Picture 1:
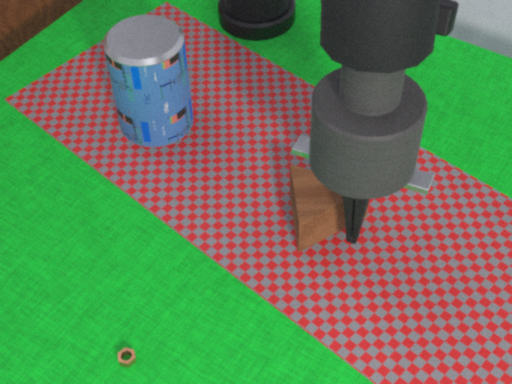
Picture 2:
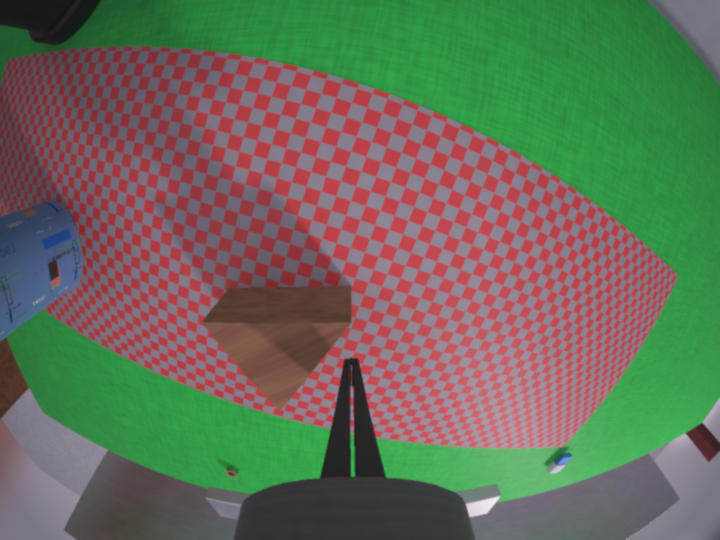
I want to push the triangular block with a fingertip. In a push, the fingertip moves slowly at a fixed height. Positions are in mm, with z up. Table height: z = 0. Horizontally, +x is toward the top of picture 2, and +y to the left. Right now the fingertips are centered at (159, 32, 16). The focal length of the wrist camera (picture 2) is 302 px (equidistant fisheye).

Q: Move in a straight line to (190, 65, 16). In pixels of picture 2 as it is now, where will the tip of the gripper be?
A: (290, 318)

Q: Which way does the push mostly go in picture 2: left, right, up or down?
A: left

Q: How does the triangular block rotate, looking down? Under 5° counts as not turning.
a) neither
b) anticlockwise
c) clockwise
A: b

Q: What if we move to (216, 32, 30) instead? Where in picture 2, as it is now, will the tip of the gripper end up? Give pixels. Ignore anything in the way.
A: (350, 285)

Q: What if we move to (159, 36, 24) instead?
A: (345, 370)

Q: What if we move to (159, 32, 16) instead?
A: (352, 362)
